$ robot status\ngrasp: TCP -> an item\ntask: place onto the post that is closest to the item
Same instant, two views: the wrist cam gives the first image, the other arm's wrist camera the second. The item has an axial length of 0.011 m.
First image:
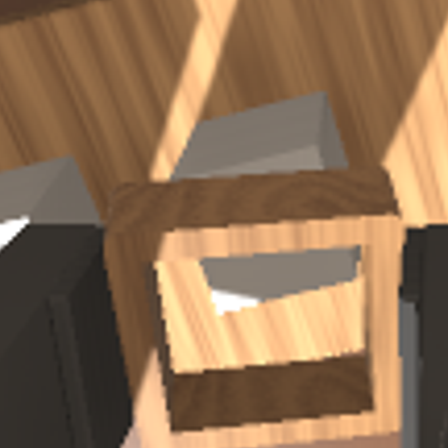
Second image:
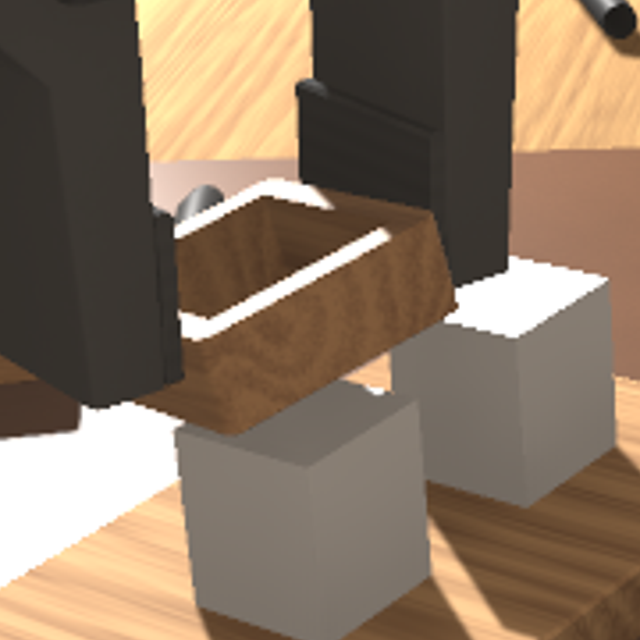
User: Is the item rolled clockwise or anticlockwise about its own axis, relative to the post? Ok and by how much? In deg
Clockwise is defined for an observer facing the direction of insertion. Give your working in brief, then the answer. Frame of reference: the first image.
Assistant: Across its leading end, its midline runs from [130, 297] to [390, 275]
Matched to the post, that would run from [138, 322] to [386, 250]
So it's rolled about 14° clockwise
Answer: 14° clockwise
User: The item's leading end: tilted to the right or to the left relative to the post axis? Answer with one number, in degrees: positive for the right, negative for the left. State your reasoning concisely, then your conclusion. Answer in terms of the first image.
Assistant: Leading end at [262, 286]
10 mm back along its center line: [266, 337]
If it were straight, that would be at [253, 329]
The difference has a component of 14.7 px to the right
At about 9.16 px/mm, that's 14.7 / 9.16 = 1.6 mm
Its back end leans asin(1.6 / 10) = 9° that way, so its leading end points to the left
Answer: -9
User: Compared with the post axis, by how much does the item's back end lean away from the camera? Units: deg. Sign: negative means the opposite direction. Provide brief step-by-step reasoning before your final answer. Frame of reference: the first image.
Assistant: If it were straight, the item would be seen about 29° from end-on
It's seen about 35° from end-on
Its back end leans 35 - 29 = 6° further from the camera, so its leading end points nearer to the camera
Answer: 6
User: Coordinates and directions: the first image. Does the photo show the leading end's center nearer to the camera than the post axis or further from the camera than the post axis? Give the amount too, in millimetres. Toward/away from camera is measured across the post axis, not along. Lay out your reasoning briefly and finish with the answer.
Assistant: The first image: leading end at [262, 286], post at [265, 232]
The second image: leading end at [267, 347], post at [295, 414]
Let g be the gap along the axis, d the offset away from the first image's camera, and s the offset to the right in the first image
s ≈ 1.1 mm
In the first image it looks 6.3 mm out along the axis: 0.44 g + 0.9 d - 0.01 s = 6.3
In the second image it looks 7.3 mm out along the axis: 0.9 g + 0.4 d - 0.13 s = 7.3
Solving: g = 6.6 mm, d = 3.8 mm
Answer: 3.8 mm further
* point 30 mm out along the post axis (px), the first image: [234, 364]
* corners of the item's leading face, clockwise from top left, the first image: [108, 183], [389, 163], [391, 373], [148, 397]
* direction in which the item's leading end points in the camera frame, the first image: [-0.17, -0.56, 0.81]
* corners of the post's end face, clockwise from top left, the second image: [172, 429], [284, 364], [417, 398], [307, 468]
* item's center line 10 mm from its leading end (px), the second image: [240, 262]
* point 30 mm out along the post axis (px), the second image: [267, 145]
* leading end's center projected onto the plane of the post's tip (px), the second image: [273, 403]
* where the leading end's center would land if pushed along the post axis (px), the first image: [268, 261]
